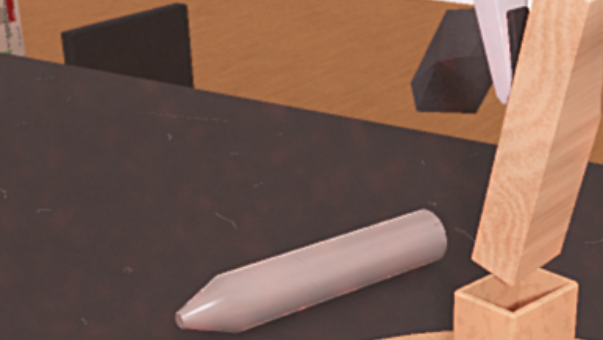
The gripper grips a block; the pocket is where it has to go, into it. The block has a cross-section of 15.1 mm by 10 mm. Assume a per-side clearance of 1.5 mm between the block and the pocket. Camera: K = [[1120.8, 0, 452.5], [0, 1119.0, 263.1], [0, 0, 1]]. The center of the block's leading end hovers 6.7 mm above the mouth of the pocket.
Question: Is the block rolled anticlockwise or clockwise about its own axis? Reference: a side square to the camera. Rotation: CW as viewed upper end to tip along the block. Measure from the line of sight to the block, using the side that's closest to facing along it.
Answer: Clockwise

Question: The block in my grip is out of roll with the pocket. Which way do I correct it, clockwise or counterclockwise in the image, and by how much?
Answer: Clockwise, by 3.4°.

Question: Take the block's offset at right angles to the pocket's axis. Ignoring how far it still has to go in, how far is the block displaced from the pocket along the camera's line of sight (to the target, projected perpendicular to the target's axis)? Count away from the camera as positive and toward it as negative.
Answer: -1.2 mm

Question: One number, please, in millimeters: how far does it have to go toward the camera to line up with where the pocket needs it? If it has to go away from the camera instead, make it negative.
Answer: -1.2 mm

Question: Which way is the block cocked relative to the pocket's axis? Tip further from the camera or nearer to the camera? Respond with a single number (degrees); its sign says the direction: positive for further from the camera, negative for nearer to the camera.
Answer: 16.2

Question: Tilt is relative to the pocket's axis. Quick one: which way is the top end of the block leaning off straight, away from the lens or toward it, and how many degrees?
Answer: Toward the lens, 16.2°

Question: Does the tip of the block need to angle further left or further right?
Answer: Further right

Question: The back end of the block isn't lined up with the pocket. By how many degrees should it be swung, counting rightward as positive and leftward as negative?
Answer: -9.6°
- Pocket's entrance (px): (516, 286)
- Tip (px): (515, 258)
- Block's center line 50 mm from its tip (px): (577, 29)
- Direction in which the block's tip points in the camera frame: [-0.16, 0.74, 0.65]
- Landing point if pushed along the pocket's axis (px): (514, 289)
